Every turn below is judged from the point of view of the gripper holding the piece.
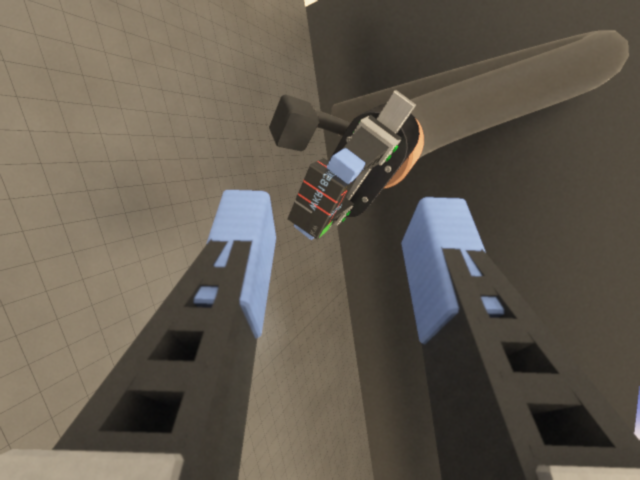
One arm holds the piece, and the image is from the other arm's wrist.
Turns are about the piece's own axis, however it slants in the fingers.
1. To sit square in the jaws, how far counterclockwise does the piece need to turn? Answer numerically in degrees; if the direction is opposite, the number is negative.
5.8
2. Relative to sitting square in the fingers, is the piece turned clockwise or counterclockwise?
Clockwise
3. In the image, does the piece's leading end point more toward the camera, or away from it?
Toward
